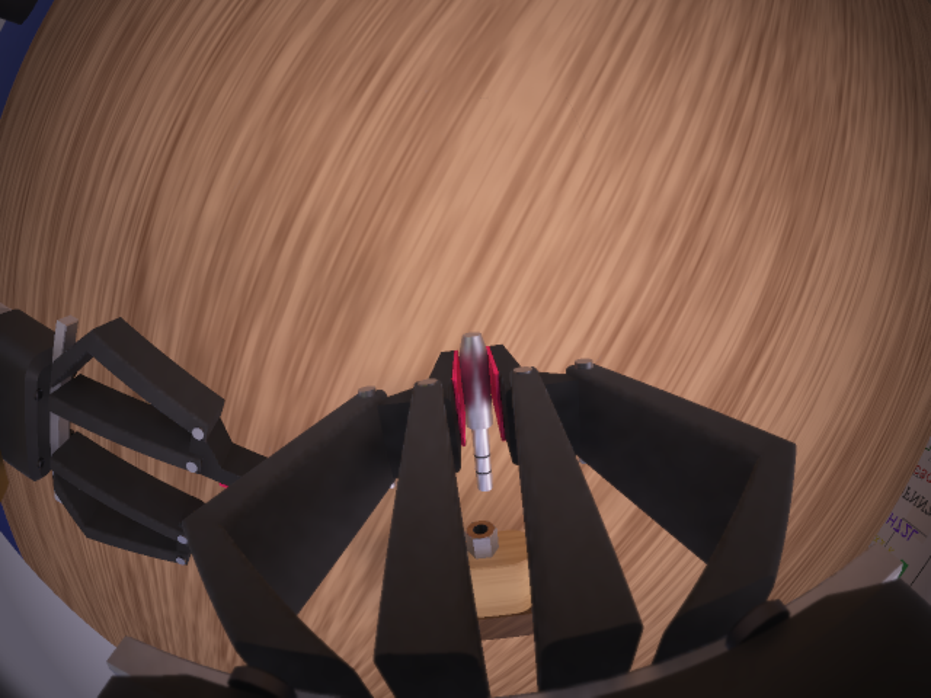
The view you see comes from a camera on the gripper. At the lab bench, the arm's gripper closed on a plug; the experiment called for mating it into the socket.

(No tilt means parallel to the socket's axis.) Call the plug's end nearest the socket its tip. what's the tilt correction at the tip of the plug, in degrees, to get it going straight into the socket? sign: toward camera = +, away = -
+2.3°
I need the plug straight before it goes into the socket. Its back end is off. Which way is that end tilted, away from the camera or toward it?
Toward the camera.
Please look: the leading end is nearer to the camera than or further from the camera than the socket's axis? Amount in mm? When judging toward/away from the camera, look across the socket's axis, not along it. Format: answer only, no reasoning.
0 mm
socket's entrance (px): [480, 529]
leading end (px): [485, 488]
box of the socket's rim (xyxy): [472, 524, 488, 534]
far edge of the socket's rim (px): [480, 524]
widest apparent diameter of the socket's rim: 16 px
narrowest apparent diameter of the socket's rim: 10 px
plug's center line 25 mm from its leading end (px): [480, 435]
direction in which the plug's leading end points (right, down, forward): [0.09, 0.96, 0.27]
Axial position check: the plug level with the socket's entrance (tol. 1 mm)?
no
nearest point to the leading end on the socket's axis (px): [475, 489]
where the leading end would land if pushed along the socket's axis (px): [489, 528]
